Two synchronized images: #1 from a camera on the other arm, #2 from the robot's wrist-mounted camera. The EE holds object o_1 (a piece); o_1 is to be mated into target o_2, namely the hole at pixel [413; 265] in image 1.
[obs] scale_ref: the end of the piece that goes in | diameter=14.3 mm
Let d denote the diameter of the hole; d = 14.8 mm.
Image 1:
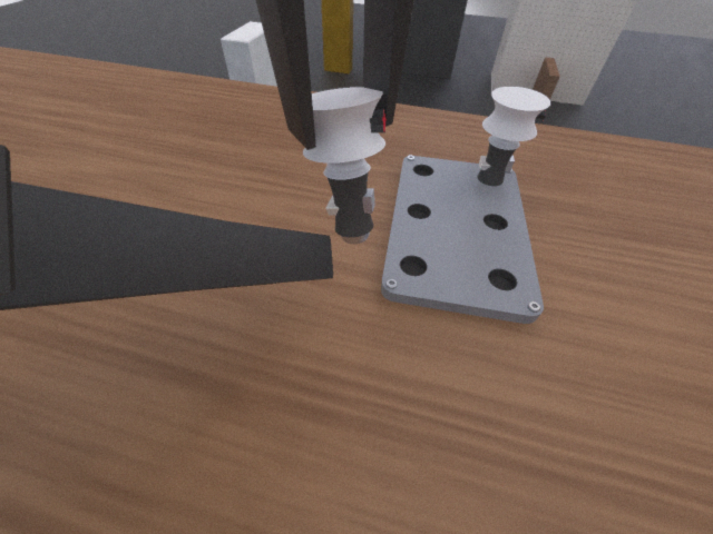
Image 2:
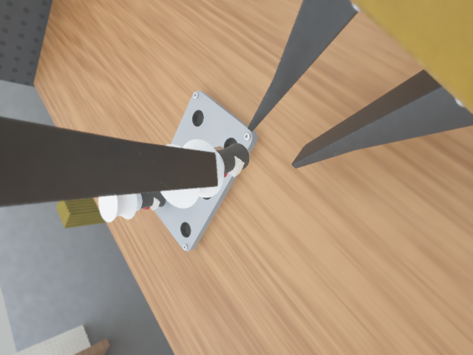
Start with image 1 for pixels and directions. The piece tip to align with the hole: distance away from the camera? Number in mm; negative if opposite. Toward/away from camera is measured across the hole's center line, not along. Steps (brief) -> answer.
Image 1: tip at [355, 237], hole at [413, 265]
Image 2: tip at [242, 155], hole at [230, 146]
Let g be the gap along the axis, d the offset away from image 1's camera, and s the offset to the right in image 1
s ≈ -32.0 mm
In image 1 it looks 7.5 mm out along the axis: 0.68 g + 0.73 d + 0.09 s = 7.5
In image 2 it looks 4.9 mm across the axis (down is positive): 0.9 d - 0.44 s = 4.9
Solving: g = 26.2 mm, d = -10.2 mm
Final answer: 10.2
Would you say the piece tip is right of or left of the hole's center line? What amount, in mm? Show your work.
Tip at [355, 237], hole at [413, 265]
Gap along the axis ≈ 26.2 mm
Pushed straight in, it lands at [354, 271]
Its miss has a component of 57.7 px left
Scale that way ≈ 1.8 px/mm
Offset = 57.7 / 1.8 = 32.1 mm
Final answer: left, 32.1 mm
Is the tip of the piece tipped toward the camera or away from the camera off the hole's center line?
toward
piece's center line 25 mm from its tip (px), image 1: [349, 190]
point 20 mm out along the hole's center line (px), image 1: [419, 240]
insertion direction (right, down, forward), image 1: [-0.03, 0.66, 0.75]
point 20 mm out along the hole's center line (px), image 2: [214, 144]
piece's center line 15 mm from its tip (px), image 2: [230, 159]
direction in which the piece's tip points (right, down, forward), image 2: [0.57, -0.24, 0.79]
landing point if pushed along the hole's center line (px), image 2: [262, 156]
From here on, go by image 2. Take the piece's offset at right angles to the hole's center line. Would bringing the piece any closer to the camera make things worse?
Yes
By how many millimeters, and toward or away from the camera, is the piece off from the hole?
33.2 mm toward the camera.
